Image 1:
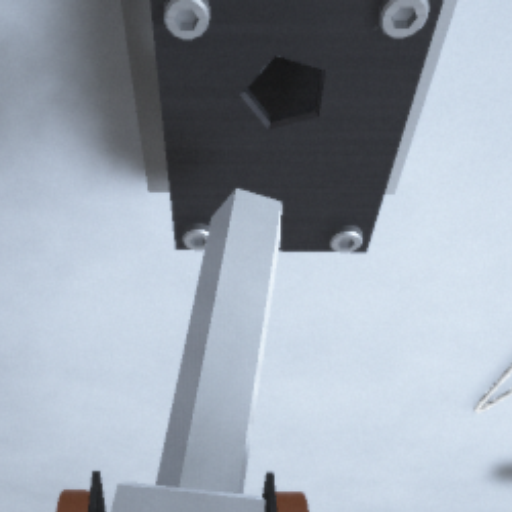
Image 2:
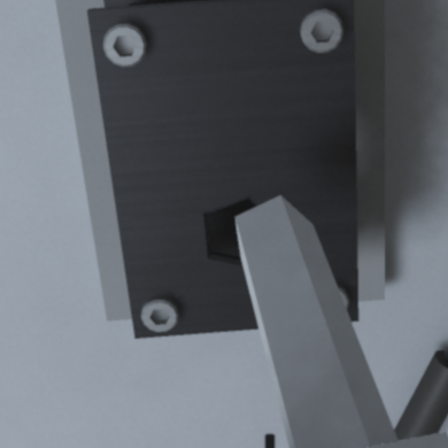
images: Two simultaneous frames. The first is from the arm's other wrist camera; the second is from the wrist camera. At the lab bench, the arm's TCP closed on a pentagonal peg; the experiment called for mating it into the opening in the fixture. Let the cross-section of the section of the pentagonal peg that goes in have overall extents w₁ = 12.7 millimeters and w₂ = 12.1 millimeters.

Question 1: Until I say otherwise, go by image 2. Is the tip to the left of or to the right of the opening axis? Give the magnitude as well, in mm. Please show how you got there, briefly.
Tip at (271, 230), opening at (239, 233)
Gap along the axis ≈ 18.4 mm
Pushed straight in, it lands at (265, 188)
Its miss has a component of 29.9 px right
Scale that way ≈ 5.59 px/mm
Offset = 29.9 / 5.59 = 5.3 mm
=> 5.3 mm right
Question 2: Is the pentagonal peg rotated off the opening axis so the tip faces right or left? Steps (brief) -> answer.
Tip at (271, 230)
30 mm back along its center line: (308, 347)
If it were straight, that would be at (284, 324)
The difference has a component of 22.2 px right
At about 7.64 px/mm, that's 22.2 / 7.64 = 2.9 mm
Its rear end leans asin(2.9 / 30) = 6° that way, so its tip points left
=> Left
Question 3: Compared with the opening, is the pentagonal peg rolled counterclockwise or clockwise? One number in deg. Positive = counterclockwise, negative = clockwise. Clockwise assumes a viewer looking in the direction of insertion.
4
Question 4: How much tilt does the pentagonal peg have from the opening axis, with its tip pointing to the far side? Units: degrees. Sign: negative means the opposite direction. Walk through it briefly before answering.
If it were straight, the pentagonal peg would be seen about 24° from end-on
It's seen about 33° from end-on
Its rear end leans 33 - 24 = 9° to the far side, so its tip points to the near side
=> -9
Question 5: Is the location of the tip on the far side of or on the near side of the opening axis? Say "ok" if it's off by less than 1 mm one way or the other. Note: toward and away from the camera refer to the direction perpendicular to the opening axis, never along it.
Near side
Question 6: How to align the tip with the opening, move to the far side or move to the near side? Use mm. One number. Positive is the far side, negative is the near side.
8.2
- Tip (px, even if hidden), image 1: (249, 217)
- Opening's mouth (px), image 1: (285, 94)
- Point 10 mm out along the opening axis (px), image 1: (284, 141)
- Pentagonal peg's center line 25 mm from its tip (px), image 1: (229, 331)
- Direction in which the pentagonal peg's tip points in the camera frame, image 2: [-0.16, -0.56, 0.81]
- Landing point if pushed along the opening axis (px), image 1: (252, 134)
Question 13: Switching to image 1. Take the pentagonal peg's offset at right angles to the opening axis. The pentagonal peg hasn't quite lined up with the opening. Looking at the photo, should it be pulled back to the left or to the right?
It should be pulled back to the right.
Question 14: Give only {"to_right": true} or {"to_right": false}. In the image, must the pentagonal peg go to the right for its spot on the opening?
{"to_right": true}
